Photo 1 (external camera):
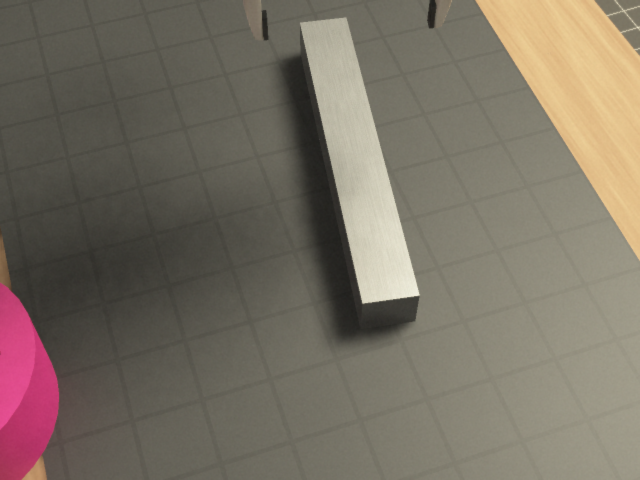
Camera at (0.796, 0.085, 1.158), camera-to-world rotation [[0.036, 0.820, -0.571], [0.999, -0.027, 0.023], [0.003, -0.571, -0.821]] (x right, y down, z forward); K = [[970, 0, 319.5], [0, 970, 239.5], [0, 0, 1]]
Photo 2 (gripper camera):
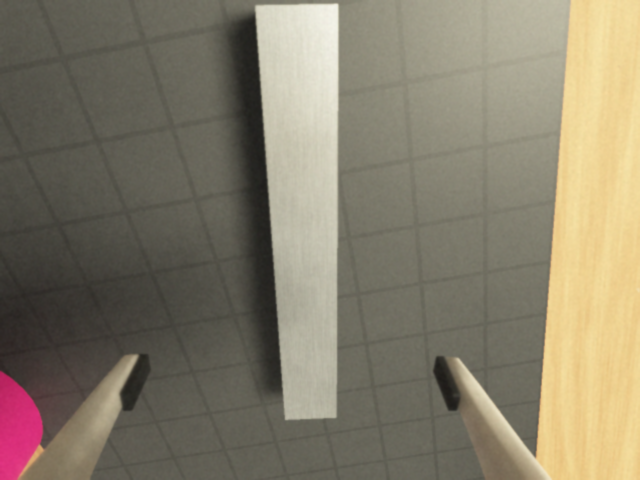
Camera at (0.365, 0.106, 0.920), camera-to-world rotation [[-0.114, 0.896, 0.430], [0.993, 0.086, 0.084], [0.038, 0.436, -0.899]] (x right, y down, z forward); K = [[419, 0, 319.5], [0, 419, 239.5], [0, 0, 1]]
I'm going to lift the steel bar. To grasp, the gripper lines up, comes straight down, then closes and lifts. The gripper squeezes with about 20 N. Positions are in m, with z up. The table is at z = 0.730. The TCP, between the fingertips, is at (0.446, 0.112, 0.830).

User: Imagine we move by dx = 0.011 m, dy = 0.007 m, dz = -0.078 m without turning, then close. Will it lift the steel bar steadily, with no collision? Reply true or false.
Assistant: true

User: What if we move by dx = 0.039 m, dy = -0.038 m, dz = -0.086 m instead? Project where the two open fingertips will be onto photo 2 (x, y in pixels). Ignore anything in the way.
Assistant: (132, 294) and (293, 297)

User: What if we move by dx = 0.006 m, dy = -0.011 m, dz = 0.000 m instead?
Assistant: (110, 375) and (391, 377)
